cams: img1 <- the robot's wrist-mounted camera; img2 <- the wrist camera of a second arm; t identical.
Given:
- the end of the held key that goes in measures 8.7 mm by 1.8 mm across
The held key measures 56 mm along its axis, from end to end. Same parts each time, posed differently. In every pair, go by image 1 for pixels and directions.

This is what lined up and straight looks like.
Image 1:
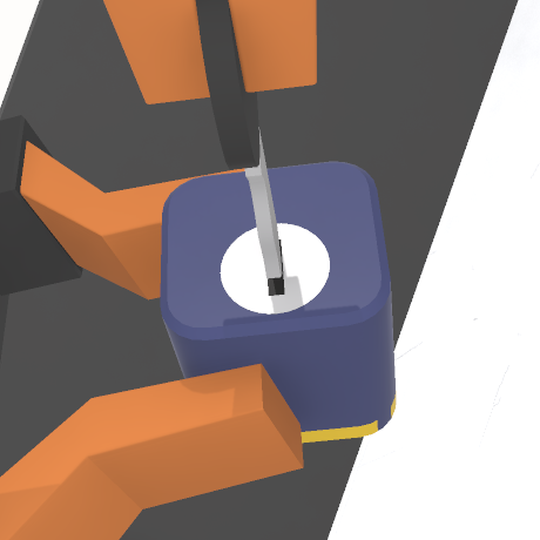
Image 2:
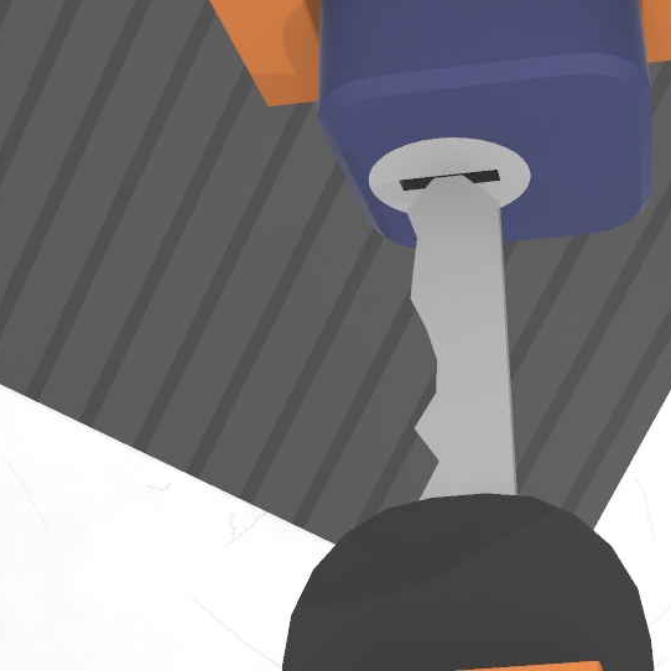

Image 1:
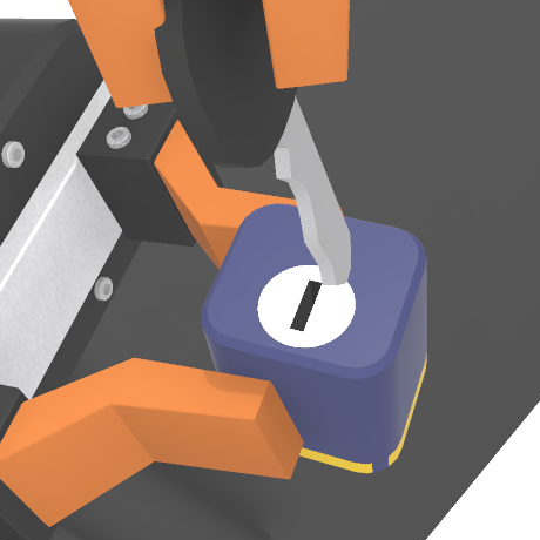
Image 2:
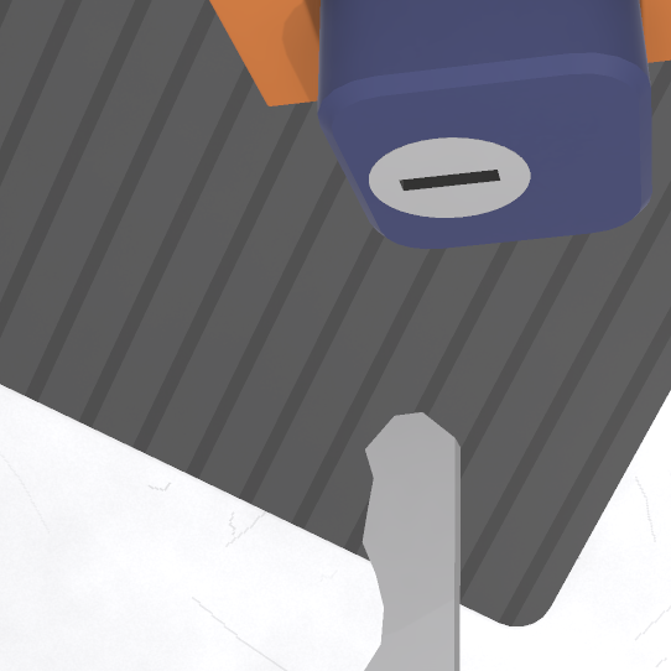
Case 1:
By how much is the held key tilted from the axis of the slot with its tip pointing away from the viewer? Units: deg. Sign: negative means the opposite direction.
-4.6

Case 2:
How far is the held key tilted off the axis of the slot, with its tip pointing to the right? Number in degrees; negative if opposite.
10.6

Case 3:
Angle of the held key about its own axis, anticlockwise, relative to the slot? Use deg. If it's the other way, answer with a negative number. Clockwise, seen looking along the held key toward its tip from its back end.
5.0

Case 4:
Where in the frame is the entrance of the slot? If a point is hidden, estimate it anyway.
(306, 305)
